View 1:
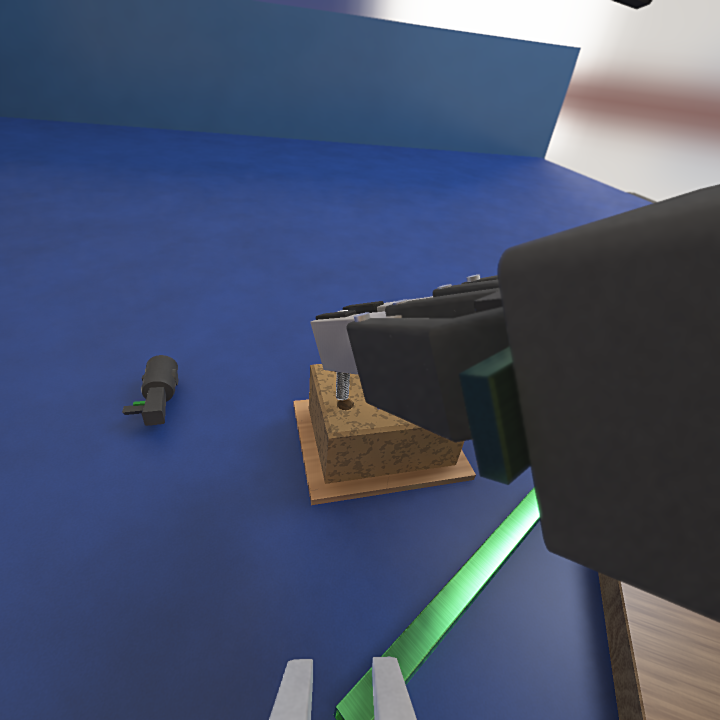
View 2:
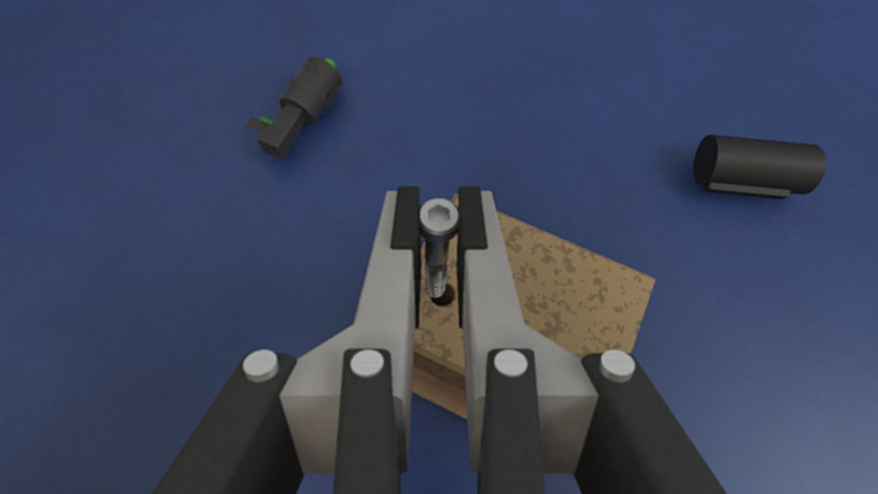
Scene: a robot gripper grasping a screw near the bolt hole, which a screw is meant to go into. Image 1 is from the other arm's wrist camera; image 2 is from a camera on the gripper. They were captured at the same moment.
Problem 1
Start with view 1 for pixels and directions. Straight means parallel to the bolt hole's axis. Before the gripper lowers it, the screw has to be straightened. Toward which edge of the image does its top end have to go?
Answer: Right
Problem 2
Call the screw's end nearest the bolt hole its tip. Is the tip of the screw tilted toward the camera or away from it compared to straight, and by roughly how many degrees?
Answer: Toward the camera, 4°
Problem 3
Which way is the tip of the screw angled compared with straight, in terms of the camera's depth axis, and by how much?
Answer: Toward the camera, 4°
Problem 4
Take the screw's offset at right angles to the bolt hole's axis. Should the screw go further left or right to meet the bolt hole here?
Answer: right
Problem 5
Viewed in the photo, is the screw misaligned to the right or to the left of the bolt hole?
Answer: Left
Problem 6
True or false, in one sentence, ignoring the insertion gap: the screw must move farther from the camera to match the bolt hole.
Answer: True, it must move farther from the camera.
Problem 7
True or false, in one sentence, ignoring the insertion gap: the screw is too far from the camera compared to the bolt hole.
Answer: False, it is not too far from the camera.
